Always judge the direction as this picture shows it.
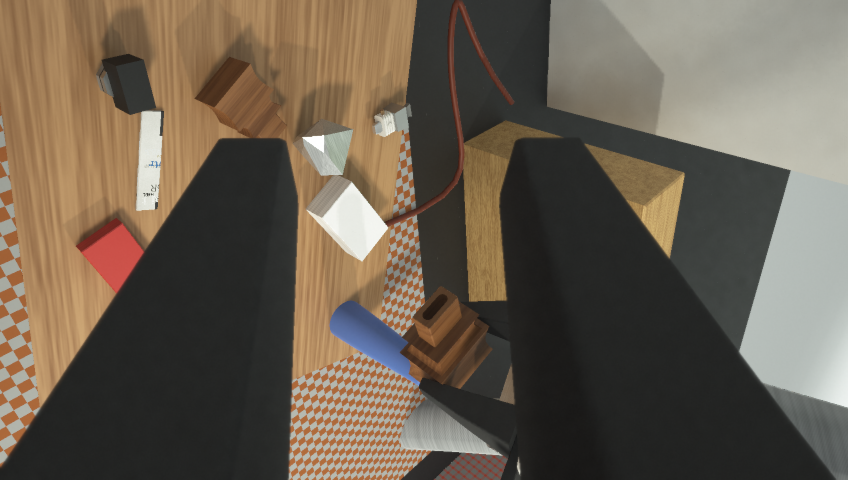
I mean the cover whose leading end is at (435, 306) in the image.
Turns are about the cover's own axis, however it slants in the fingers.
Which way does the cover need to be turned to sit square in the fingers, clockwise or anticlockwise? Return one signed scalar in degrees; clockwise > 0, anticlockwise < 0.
-16
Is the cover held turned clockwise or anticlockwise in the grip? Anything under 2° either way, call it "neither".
clockwise
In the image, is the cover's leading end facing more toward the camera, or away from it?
toward
